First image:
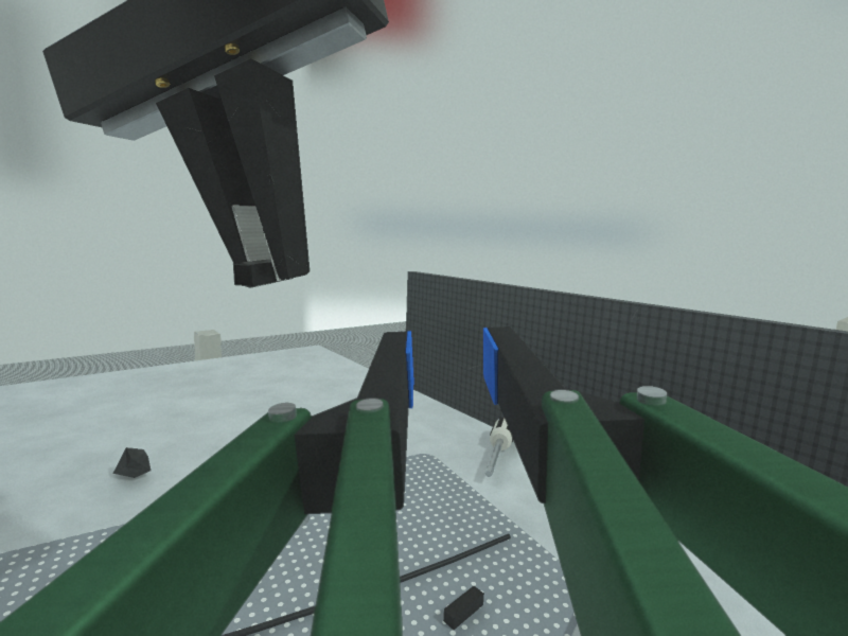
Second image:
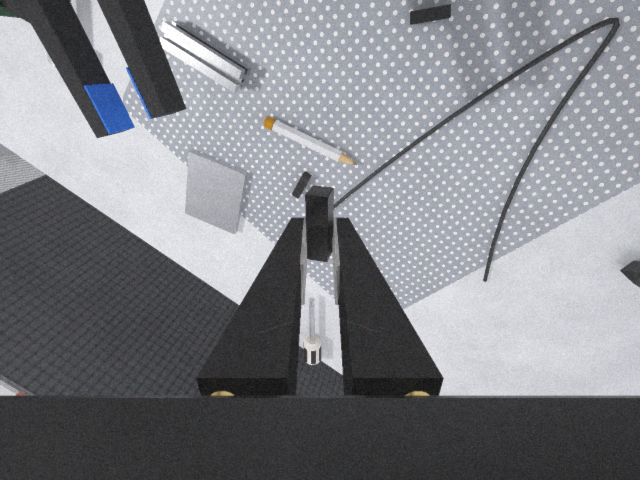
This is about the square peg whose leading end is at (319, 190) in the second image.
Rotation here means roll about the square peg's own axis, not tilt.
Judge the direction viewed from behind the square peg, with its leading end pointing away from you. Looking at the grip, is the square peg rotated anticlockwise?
Yes

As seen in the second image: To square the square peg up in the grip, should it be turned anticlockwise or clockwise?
Anticlockwise

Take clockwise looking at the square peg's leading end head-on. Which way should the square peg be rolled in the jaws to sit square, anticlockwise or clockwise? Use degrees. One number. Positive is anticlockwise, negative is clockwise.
16
